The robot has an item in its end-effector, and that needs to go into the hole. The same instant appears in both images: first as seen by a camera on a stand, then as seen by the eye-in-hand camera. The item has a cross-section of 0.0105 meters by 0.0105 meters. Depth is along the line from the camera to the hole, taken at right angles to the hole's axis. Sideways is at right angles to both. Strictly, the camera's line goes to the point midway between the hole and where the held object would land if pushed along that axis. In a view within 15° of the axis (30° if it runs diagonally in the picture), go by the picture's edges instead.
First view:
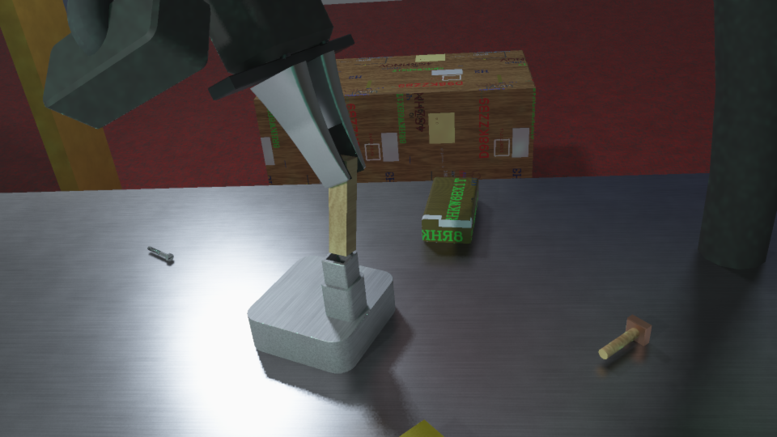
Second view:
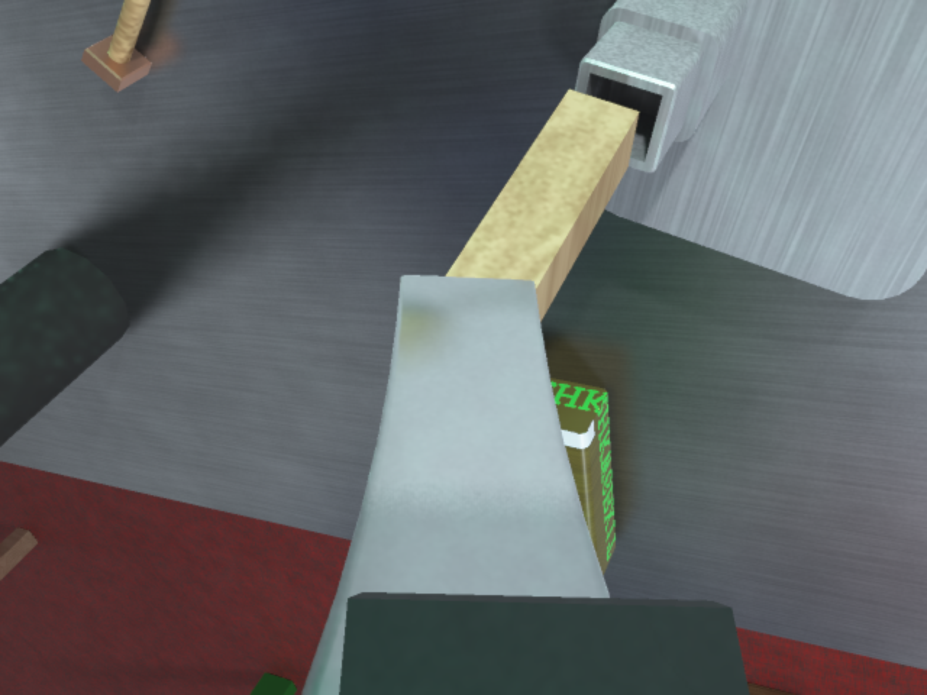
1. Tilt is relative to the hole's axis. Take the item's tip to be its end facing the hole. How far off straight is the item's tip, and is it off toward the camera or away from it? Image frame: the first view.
10°, toward the camera
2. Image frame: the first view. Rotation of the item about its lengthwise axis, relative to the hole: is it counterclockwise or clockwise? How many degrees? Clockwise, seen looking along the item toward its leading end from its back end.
0°
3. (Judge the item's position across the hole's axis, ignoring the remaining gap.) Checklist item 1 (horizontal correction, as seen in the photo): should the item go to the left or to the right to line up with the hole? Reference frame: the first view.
Left
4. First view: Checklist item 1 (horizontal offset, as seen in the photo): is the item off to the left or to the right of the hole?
Right
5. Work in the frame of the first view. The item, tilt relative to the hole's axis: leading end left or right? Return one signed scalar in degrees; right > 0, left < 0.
-7
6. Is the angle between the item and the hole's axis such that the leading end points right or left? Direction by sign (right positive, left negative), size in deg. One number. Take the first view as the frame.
-7
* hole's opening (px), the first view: (339, 255)
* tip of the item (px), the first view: (342, 251)
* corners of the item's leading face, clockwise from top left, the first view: (328, 252), (339, 246), (356, 249), (346, 256)
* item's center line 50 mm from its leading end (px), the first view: (343, 158)
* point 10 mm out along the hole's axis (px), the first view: (337, 240)
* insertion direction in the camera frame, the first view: [0.07, 0.86, 0.50]
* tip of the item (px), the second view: (599, 129)
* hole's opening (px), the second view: (617, 118)
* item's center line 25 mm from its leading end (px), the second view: (527, 247)
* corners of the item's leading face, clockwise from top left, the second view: (569, 89), (639, 111), (628, 167), (562, 145)
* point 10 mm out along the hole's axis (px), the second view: (594, 149)
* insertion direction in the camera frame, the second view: [0.43, -0.60, 0.67]
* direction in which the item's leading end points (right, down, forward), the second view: [0.45, -0.74, 0.51]
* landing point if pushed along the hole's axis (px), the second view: (605, 120)
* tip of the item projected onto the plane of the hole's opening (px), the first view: (343, 255)
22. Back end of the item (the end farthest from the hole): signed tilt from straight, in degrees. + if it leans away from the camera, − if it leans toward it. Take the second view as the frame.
12°
